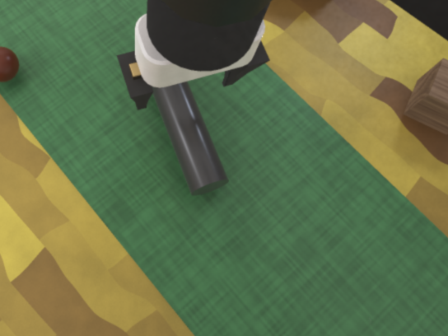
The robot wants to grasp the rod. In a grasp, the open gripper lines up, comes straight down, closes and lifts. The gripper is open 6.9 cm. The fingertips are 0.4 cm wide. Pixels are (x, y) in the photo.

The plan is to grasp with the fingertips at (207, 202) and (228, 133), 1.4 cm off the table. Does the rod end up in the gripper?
No.
